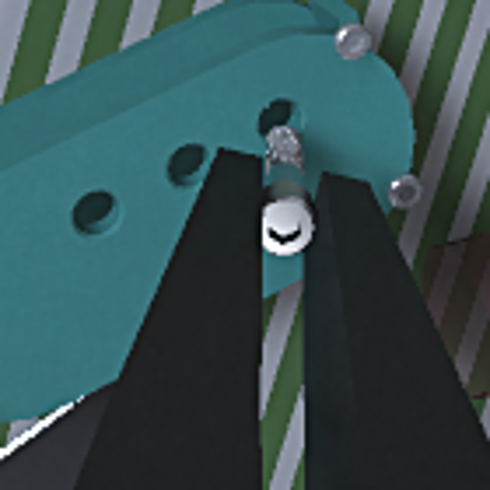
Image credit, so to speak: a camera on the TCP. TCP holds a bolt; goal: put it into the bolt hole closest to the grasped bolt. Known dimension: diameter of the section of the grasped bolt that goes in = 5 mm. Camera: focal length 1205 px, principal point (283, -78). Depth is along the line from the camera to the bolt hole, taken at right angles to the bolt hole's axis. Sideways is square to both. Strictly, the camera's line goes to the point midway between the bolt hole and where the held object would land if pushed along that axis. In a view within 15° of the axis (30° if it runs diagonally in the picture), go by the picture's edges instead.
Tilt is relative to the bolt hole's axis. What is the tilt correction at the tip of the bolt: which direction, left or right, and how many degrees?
Left, 14°
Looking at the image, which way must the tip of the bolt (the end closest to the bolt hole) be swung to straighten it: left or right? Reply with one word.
left
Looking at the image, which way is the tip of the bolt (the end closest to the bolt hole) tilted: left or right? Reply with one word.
right
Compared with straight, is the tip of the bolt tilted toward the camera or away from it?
The tip is tilted 16° away from the camera.
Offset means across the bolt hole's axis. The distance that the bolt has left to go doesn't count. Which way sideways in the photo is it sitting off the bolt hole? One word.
left
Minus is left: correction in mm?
1.6 mm
